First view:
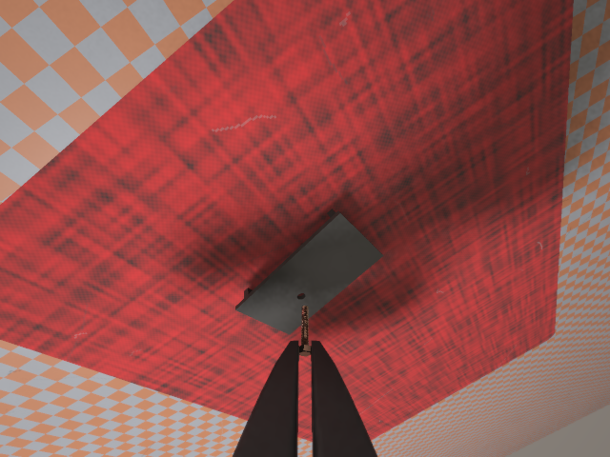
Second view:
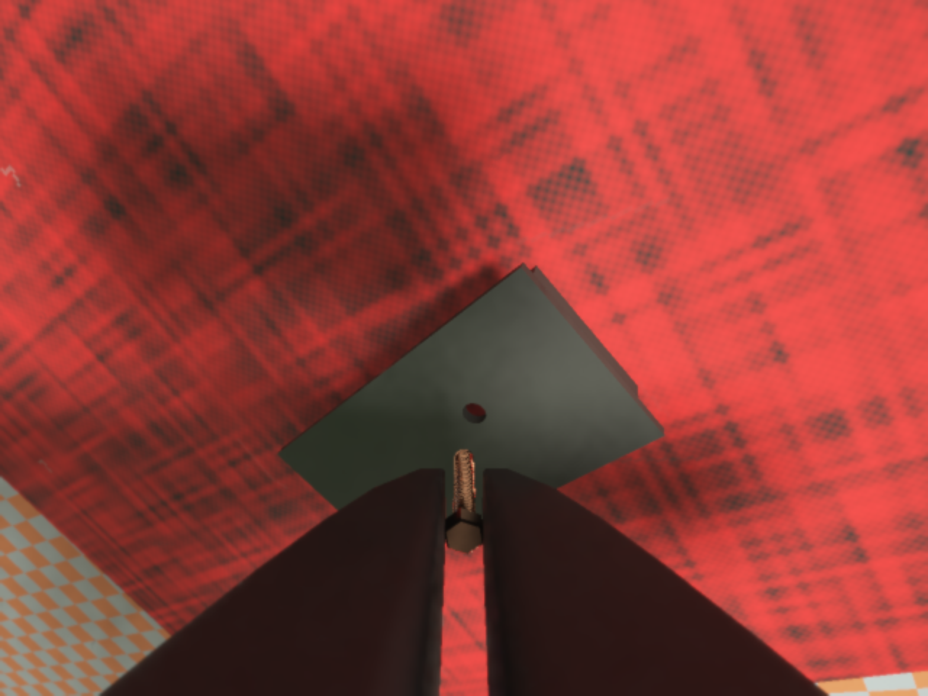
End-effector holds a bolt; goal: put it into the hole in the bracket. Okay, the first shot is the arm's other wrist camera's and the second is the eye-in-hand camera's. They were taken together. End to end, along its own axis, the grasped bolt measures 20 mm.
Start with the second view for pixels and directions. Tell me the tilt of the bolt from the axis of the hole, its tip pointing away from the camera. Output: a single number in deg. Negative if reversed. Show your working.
Tip at (464, 457)
10 mm back along its center line: (464, 493)
If it were straight, that would be at (447, 502)
The difference has a component of 12.3 px toward the camera
At about 5.14 px/mm, that's 12.3 / 5.14 = 2.4 mm
Its back end leans asin(2.4 / 10) = 14° that way, so its tip points away from the camera
Final answer: +14
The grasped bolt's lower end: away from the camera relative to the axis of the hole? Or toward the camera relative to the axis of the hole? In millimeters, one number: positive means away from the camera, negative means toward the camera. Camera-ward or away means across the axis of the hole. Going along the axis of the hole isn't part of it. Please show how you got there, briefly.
The second view: tip at (464, 457), hole at (474, 413)
The first view: tip at (304, 307), hole at (301, 296)
Let g be the gap along the axis, d the offset away from the second view's camera, and s the offset to the right in the second view
s ≈ 1.0 mm
In the second view it looks 6.9 mm out along the axis: 0.61 g + 0.79 d - 0.01 s = 6.9
In the first view it looks 4.7 mm out along the axis: 0.74 g - 0.59 d - 0.31 s = 4.7
Solving: g = 8.5 mm, d = 2.2 mm
Final answer: +2.2
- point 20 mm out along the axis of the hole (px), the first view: (312, 332)
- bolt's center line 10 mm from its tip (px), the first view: (304, 329)
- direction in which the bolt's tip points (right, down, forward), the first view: [0.00, -0.66, 0.75]
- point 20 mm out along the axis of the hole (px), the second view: (441, 497)
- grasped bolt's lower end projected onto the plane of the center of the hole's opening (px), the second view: (476, 425)
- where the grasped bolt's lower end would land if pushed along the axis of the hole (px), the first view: (300, 293)
